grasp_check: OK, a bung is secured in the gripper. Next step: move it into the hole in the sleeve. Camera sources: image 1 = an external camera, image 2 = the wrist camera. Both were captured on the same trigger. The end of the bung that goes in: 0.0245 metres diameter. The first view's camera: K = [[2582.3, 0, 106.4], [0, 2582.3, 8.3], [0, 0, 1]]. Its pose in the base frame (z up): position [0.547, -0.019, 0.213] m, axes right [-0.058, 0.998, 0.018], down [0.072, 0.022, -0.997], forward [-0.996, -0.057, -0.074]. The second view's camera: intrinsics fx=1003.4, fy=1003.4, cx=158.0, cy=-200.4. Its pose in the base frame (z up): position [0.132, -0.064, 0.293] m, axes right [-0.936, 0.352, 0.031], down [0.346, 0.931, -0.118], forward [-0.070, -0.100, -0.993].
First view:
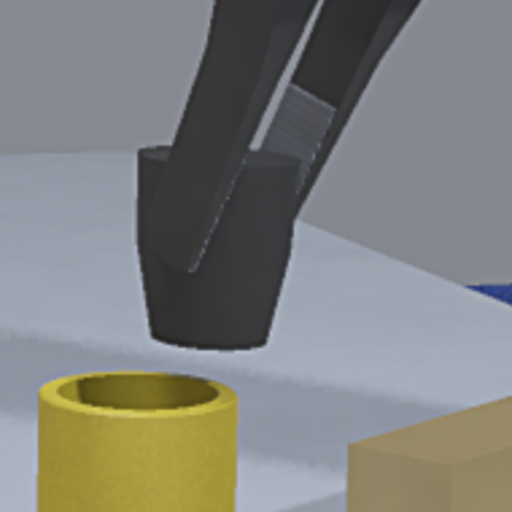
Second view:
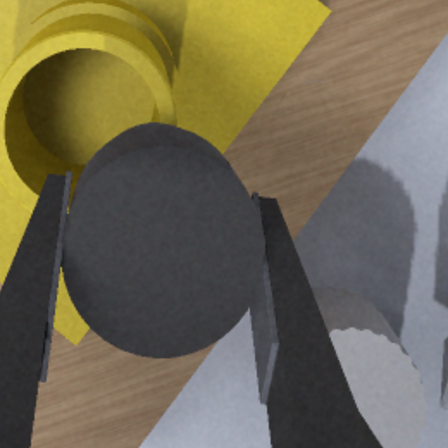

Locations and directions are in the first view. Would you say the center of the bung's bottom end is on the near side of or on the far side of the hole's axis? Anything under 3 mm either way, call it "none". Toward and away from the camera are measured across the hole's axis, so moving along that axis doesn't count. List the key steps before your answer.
Leading end at (208, 338), hole at (138, 391)
Gap along the axis ≈ 7.0 mm
Pushed straight in, it lands at (207, 382)
Its miss has a component of 11.0 px to the far side
Scale that way ≈ 1.39 px/mm
Offset = 11.0 / 1.39 = 7.9 mm
Final answer: far side
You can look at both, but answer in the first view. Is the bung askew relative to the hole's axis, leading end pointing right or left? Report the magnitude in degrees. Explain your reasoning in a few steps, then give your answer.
Leading end at (208, 338)
10 mm back along its center line: (212, 276)
If it were straight, that would be at (209, 276)
The difference has a component of 2.3 px right
At about 6.33 px/mm, that's 2.3 / 6.33 = 0.4 mm
Its rear end leans asin(0.4 / 10) = 2° that way, so its leading end points left
Final answer: 2° left
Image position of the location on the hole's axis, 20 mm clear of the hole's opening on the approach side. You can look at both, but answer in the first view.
(140, 264)
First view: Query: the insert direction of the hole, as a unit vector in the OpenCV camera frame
[-0.02, 1.00, 0.07]
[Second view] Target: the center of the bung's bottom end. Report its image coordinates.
(153, 183)
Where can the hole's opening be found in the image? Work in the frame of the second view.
(82, 127)
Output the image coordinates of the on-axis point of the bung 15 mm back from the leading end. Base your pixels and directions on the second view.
(158, 215)
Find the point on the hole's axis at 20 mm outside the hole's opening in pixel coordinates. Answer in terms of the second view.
(76, 156)
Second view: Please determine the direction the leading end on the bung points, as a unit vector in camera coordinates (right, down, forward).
[-0.05, 0.09, 1.00]
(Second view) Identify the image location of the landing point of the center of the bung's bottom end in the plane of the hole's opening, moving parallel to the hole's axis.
(152, 172)
